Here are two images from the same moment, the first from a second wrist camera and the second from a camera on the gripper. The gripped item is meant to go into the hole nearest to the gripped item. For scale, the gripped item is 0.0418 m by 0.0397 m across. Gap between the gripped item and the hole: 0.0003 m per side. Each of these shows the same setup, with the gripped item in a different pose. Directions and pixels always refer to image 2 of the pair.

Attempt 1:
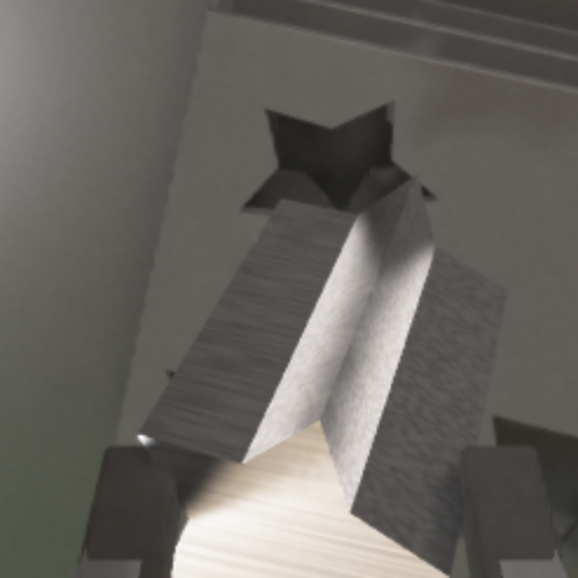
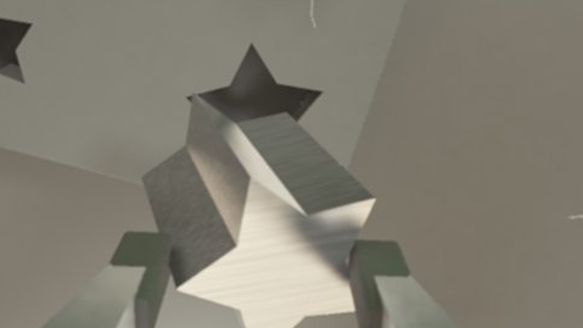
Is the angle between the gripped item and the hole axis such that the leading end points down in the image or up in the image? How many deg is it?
Up, 4 degrees
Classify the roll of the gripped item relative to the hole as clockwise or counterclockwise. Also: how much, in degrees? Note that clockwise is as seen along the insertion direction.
Counterclockwise, 17 degrees
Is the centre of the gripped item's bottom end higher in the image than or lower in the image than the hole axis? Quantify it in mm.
Lower, 4.6 mm
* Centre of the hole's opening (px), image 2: [254, 116]
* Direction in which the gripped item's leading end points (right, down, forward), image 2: [-0.26, -0.46, 0.85]

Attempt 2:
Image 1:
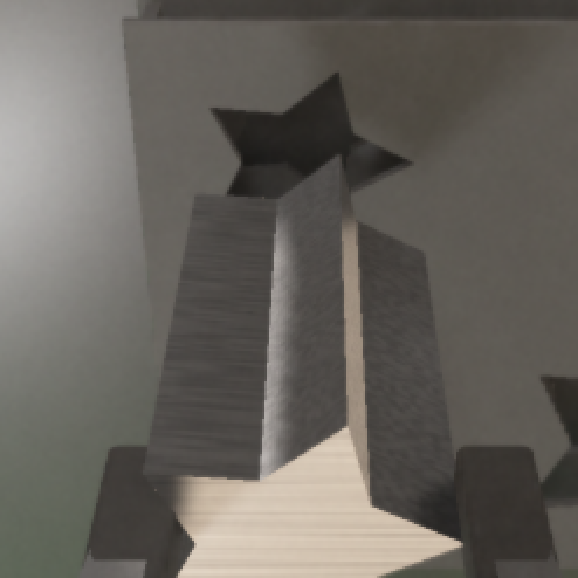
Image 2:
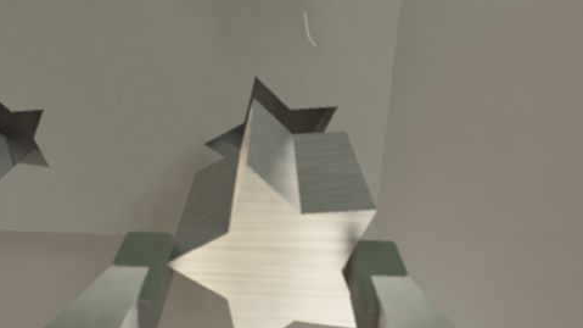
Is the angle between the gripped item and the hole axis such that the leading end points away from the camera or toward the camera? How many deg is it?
0 degrees
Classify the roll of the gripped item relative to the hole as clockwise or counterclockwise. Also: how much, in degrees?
0 degrees
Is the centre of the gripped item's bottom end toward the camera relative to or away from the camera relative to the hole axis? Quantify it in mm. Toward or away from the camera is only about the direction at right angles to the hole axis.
0.0 mm
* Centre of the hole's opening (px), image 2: [275, 146]
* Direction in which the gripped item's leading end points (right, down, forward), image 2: [0.03, -0.41, 0.91]

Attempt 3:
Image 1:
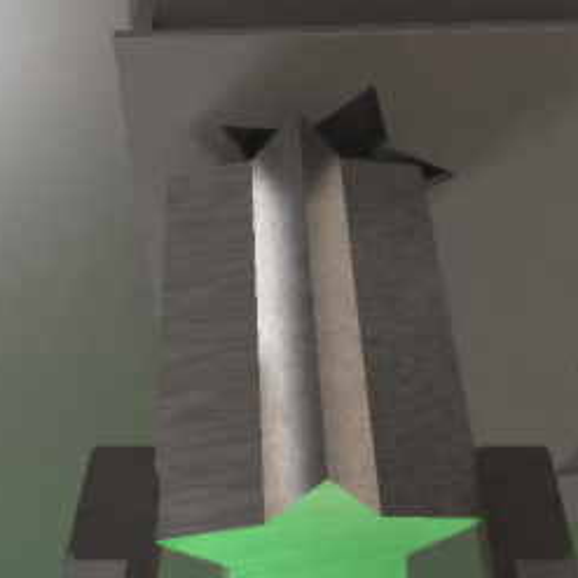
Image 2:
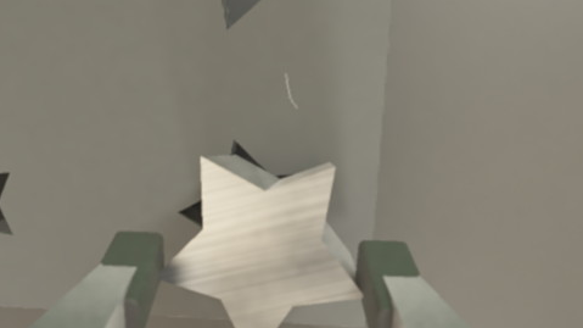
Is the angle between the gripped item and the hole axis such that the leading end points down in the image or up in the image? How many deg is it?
Down, 6 degrees
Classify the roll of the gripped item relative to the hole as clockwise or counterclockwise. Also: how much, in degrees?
Counterclockwise, 16 degrees
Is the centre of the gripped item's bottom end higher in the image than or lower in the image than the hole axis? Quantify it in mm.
Lower, 0.9 mm
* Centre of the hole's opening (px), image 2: [256, 216]
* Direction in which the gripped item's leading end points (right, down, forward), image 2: [0.10, -0.13, 0.99]

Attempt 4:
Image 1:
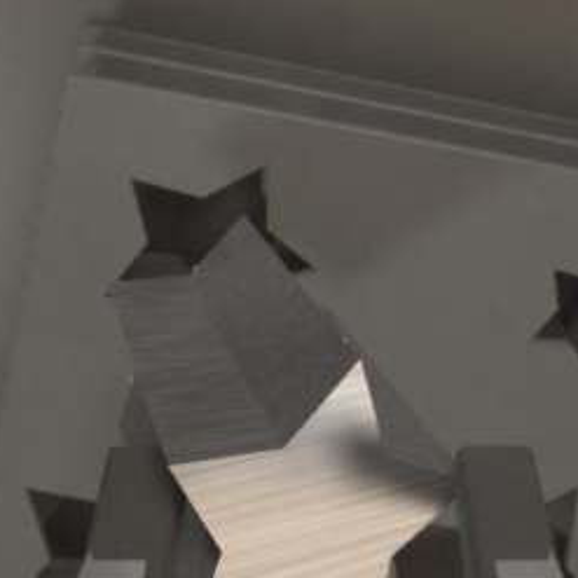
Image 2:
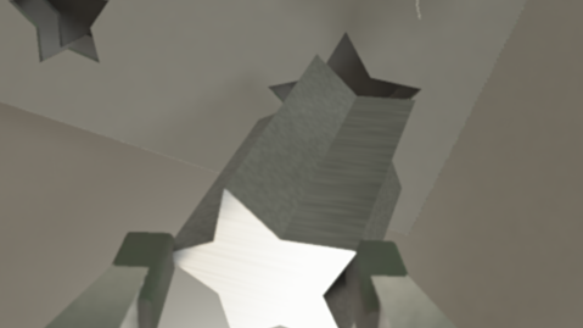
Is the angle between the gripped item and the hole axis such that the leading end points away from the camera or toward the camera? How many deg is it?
Toward, 10 degrees
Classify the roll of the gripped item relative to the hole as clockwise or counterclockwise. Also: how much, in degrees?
Counterclockwise, 15 degrees
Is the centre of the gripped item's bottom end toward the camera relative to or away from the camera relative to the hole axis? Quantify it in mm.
Toward, 2.5 mm
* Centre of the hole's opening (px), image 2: [342, 111]
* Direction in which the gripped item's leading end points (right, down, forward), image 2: [0.36, -0.62, 0.69]
